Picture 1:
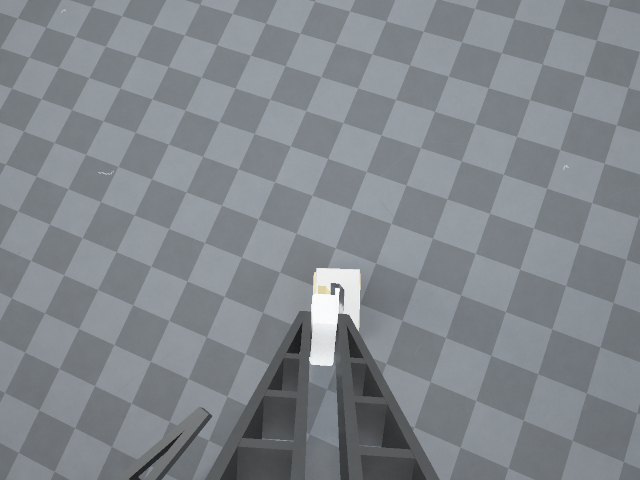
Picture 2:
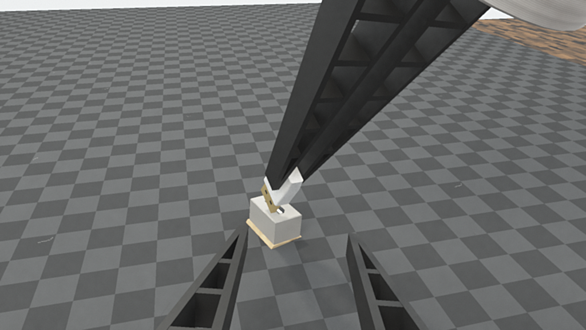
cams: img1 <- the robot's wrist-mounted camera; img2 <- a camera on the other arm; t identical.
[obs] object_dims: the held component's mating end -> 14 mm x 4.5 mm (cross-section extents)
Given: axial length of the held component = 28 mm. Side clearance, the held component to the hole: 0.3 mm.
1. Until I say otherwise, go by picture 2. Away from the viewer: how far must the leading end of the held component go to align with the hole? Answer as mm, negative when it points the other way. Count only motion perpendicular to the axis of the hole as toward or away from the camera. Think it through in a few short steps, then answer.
Tip at [269, 200], hole at [275, 206]
Gap along the axis ≈ 5.3 mm
Pushed straight in, it lands at [268, 209]
Its miss has a component of 3.7 px toward the viewer
Scale that way ≈ 1.04 px/mm
Offset = 3.7 / 1.04 = 3.6 mm
Final answer: 3.6

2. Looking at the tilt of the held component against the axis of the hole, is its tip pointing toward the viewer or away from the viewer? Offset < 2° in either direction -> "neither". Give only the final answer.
Away

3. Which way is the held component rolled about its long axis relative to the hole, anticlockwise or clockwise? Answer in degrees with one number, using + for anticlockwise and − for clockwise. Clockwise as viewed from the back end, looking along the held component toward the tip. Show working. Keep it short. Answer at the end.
Across its tip, its midline runs from [264, 189] to [274, 212]
Matched to the hole, that would run from [263, 189] to [274, 212]
So it's rolled about 2° clockwise
Final answer: -2

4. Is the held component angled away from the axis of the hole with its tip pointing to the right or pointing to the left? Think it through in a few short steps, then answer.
Tip at [269, 200]
10 mm back along its center line: [276, 190]
If it were straight, that would be at [270, 183]
The difference has a component of 6.6 px to the right
At about 2.03 px/mm, that's 6.6 / 2.03 = 3.3 mm
Its back end leans asin(3.3 / 10) = 19° that way, so its tip points to the left
Final answer: Left

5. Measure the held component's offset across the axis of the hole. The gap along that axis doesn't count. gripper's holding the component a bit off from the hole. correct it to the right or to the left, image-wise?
to the right

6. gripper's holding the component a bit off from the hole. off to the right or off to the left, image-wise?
to the left

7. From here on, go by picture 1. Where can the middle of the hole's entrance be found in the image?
[336, 303]

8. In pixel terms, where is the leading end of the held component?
[322, 304]

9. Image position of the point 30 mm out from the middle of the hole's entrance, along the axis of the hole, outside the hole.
[336, 292]

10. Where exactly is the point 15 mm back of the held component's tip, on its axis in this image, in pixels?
[323, 323]

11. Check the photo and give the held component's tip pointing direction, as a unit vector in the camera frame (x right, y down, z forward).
[0.01, -0.29, 0.96]

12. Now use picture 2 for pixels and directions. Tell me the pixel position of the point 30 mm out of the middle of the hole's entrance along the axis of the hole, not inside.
[279, 154]

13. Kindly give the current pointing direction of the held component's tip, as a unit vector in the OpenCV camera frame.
[-0.40, 0.56, 0.73]

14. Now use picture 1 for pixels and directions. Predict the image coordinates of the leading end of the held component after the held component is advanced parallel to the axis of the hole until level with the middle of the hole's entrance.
[323, 305]

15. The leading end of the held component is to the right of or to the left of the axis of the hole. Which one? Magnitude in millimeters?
4.9 mm left

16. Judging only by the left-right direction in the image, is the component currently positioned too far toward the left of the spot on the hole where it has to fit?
Yes
